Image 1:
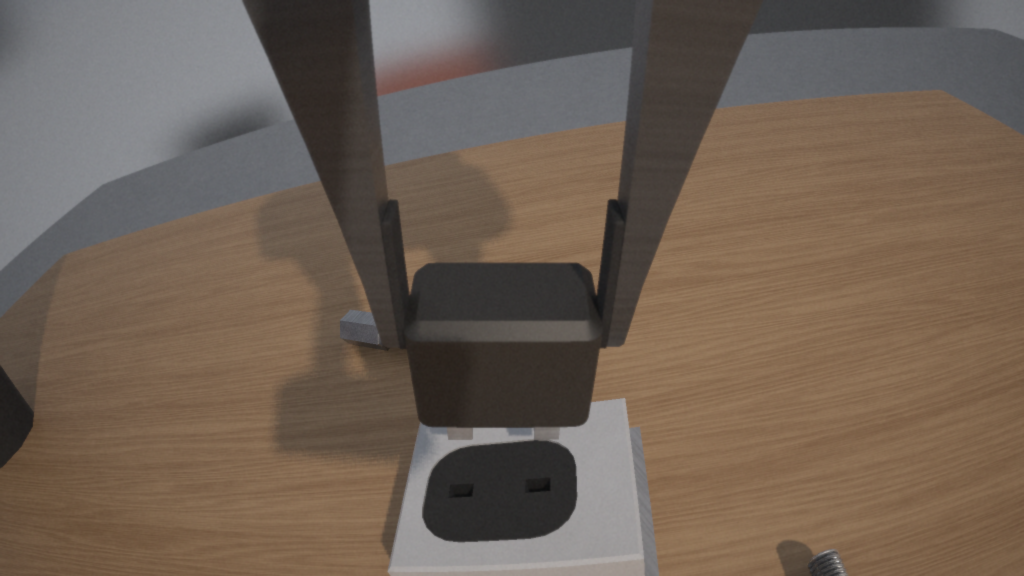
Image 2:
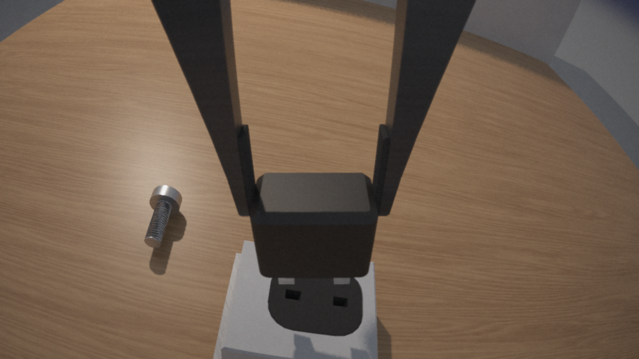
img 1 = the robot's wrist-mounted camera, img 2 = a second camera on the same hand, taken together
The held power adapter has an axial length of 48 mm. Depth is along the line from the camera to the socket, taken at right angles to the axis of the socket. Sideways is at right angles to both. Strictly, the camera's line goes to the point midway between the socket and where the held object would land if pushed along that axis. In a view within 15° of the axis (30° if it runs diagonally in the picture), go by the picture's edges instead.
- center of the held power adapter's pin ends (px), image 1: (503,435)
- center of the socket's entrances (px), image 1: (498,488)
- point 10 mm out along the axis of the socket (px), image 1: (491,466)
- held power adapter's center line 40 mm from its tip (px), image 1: (503,319)
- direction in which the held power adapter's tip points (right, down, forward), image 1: [0.00, 0.78, 0.63]
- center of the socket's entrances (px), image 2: (317,298)
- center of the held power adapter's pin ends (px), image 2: (314,281)
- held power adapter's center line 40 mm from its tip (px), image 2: (314,209)
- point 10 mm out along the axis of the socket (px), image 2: (321,288)
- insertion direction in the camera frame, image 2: [-0.20, 0.70, 0.68]
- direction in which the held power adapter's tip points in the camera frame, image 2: [0.00, 0.78, 0.63]
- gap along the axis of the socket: 19.4 mm
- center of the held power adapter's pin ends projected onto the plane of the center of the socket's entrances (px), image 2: (305,301)
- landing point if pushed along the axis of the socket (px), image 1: (517,479)
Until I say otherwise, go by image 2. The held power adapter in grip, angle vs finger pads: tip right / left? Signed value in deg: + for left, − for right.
0
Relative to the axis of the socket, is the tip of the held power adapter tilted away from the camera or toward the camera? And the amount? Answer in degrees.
toward, 1°
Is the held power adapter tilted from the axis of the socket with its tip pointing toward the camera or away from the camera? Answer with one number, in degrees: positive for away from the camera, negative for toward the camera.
-1
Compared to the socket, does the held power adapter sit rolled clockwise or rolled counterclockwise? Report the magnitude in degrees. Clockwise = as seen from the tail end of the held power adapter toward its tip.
counterclockwise, 3°
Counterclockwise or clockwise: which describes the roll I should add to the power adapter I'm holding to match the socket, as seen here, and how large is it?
Clockwise, 3°.
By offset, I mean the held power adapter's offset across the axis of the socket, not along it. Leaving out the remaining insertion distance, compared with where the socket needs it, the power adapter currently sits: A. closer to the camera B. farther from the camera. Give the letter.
A
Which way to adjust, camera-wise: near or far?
Far.
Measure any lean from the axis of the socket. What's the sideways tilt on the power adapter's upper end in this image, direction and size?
Left, 13°
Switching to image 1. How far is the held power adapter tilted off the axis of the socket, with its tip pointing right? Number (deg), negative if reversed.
-10
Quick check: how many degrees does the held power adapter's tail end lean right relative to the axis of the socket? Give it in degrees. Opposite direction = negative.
10
